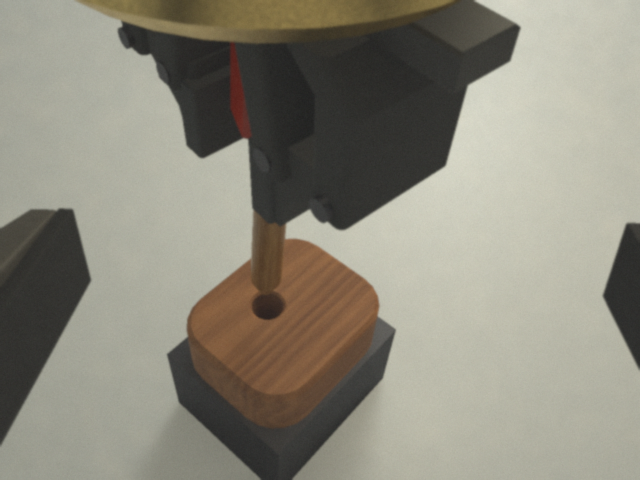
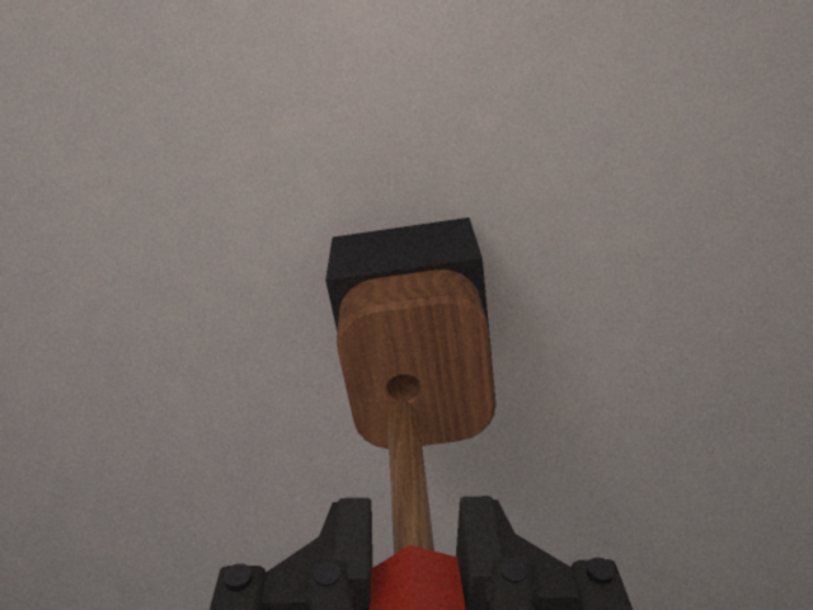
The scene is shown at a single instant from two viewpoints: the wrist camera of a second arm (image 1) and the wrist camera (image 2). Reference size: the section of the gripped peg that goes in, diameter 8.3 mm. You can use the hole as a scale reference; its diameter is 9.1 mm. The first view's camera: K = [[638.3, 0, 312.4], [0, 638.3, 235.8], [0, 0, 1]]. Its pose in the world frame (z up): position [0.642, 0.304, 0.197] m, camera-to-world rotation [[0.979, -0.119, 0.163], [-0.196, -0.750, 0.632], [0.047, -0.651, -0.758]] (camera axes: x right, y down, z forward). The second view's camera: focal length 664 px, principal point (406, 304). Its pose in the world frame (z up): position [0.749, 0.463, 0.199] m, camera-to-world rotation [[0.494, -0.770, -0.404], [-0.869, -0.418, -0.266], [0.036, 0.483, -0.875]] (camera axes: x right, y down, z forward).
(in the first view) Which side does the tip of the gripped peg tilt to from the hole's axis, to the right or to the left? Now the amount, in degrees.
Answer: Left, 3 deg
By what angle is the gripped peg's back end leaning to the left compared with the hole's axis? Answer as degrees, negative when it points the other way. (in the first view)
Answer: -3
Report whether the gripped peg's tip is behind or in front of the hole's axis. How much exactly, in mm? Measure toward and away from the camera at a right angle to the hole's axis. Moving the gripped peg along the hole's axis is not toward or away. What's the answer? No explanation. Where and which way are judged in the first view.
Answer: Behind, 0.5 mm
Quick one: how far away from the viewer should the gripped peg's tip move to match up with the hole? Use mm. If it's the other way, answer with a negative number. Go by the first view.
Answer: -0.5
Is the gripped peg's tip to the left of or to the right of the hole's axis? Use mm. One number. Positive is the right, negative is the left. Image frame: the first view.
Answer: -0.5
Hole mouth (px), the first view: (267, 305)
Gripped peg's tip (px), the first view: (265, 289)
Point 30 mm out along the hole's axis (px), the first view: (266, 235)
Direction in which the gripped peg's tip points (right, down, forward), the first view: [-0.09, 0.66, 0.74]
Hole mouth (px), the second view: (403, 389)
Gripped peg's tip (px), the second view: (401, 405)
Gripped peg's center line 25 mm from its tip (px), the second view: (407, 466)
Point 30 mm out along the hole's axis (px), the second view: (407, 463)
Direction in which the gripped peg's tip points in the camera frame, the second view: [-0.05, -0.44, 0.90]
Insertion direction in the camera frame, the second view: [-0.04, -0.48, 0.87]
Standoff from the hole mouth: 6.9 mm
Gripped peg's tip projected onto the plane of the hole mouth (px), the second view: (401, 389)
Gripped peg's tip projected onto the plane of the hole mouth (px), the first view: (265, 303)
